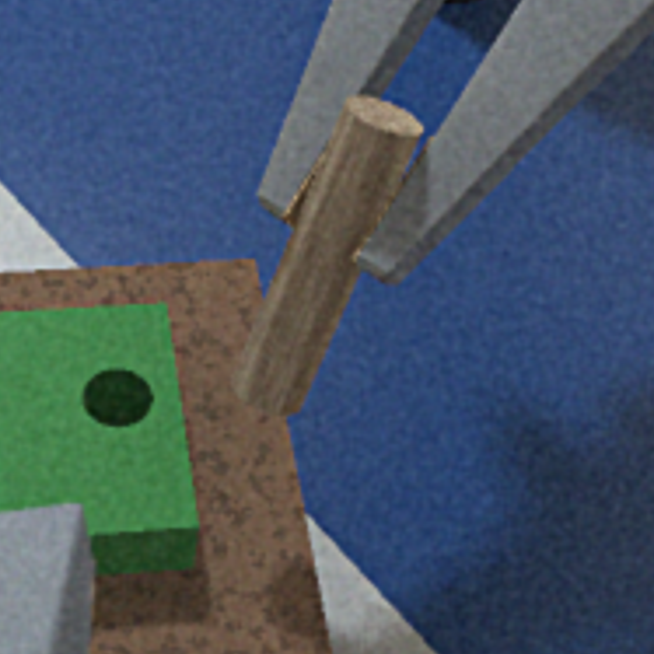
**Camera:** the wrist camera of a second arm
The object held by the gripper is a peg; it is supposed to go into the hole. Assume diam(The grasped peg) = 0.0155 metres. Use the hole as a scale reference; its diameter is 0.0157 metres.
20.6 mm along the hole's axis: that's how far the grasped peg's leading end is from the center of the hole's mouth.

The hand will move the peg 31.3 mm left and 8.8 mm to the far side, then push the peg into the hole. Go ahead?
Not yet. Swing the peg's tail end 13° left and 23° to the near side, pivoting on its leading end. Then make that move, and guide it straight in.
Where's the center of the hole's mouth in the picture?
(117,397)
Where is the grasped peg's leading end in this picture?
(266,392)
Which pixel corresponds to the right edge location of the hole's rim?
(152,401)
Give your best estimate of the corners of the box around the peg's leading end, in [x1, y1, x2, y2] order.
[231, 370, 301, 415]
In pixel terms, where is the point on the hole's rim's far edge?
(121,369)
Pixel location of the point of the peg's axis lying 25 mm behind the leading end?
(309,291)
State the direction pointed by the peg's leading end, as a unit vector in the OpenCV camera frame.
[-0.31, 0.83, 0.45]
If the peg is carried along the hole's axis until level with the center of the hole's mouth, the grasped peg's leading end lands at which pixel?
(256,447)
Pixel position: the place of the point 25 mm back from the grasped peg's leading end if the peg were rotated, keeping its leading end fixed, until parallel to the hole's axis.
(280,317)
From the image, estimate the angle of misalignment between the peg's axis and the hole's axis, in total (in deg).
26
